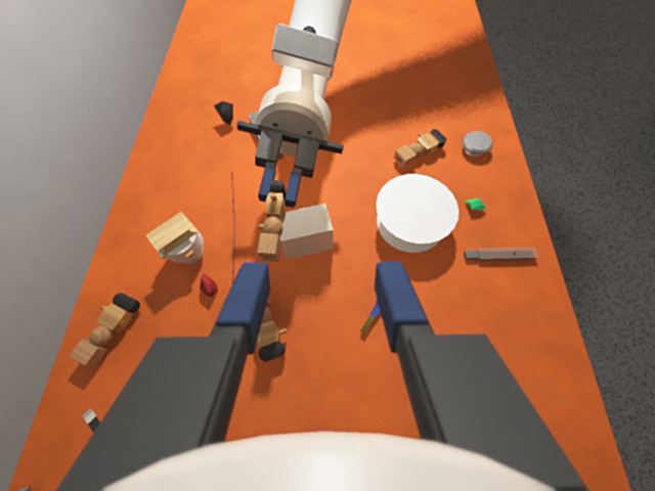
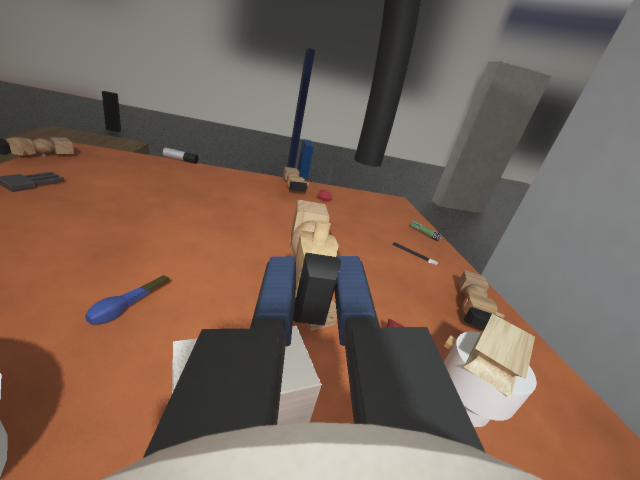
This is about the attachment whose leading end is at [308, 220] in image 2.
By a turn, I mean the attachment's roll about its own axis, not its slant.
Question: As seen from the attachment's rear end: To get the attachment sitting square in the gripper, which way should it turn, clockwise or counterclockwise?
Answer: counterclockwise

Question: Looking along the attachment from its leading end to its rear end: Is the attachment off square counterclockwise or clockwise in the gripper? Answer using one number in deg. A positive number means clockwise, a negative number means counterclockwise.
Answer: -12

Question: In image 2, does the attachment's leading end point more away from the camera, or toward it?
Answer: away
